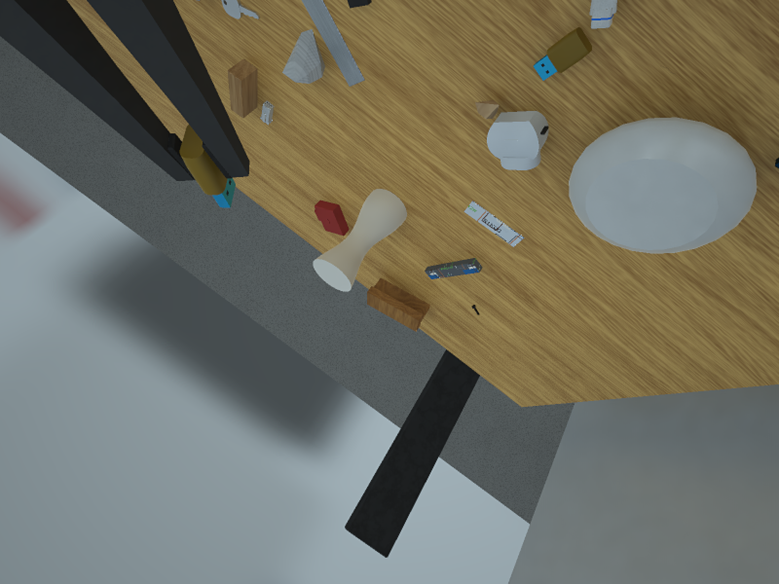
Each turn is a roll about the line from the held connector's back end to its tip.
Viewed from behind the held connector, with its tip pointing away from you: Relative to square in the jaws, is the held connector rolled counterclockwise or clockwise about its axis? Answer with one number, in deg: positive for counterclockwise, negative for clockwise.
-5.2
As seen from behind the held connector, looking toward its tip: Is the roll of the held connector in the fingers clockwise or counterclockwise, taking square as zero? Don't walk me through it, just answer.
Clockwise
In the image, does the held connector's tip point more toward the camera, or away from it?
Away
